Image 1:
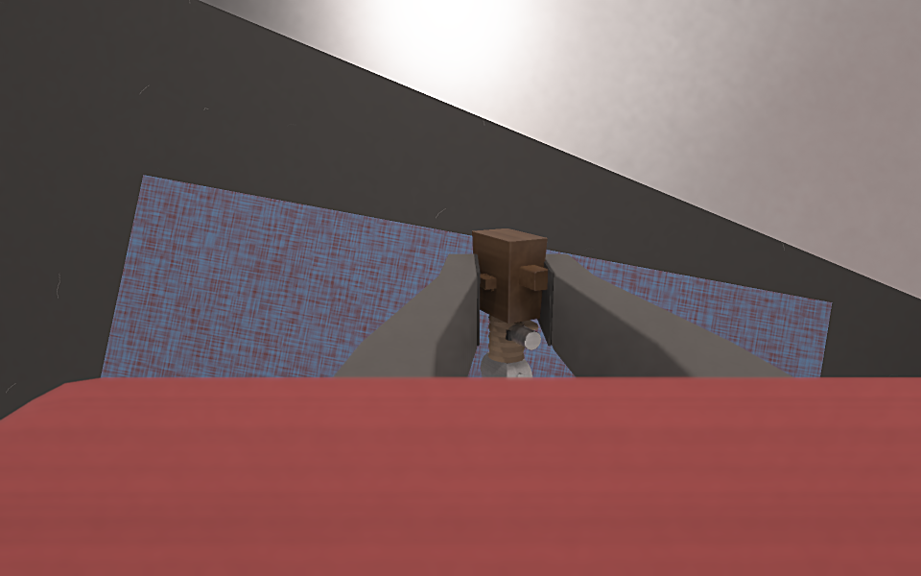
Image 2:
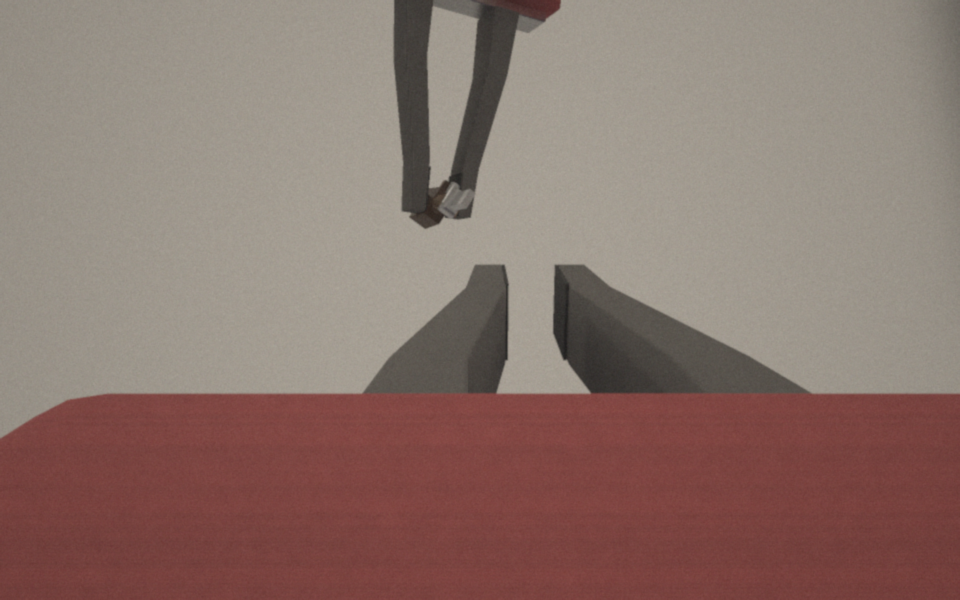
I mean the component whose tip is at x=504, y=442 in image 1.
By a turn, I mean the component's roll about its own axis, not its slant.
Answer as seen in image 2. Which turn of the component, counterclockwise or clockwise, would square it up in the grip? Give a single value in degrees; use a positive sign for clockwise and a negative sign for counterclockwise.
-28
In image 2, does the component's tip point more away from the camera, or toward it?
Toward
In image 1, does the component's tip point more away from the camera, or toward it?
Away
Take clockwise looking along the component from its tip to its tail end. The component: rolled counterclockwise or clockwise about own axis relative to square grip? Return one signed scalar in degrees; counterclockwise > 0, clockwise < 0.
-28
